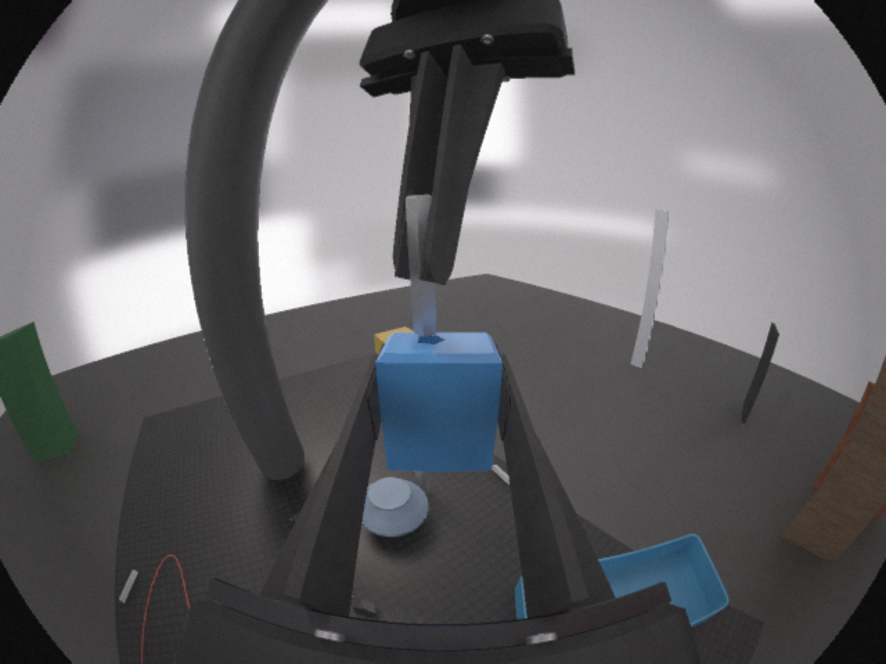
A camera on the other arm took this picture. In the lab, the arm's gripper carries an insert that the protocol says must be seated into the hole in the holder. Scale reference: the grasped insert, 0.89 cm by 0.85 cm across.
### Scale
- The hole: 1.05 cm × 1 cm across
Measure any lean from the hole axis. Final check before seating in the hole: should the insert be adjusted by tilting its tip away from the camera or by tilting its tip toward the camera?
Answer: It should be adjusted by tilting its tip 12° toward the camera.
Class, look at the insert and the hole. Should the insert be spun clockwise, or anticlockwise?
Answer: anticlockwise
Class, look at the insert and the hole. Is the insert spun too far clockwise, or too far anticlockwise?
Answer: clockwise
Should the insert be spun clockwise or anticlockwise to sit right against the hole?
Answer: anticlockwise
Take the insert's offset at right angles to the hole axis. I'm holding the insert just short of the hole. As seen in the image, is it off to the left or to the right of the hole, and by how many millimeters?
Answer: To the left, 2 mm
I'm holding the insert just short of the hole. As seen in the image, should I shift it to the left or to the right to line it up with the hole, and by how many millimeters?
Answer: To the right, 2 mm
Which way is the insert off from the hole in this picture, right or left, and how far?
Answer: Left, 2 mm
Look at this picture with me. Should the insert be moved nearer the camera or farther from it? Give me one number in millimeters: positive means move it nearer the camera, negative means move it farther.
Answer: +6 mm
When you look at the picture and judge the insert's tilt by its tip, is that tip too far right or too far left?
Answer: The tip is too far right.
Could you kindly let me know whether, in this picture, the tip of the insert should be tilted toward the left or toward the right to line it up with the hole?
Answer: The tip should be tilted toward the left.
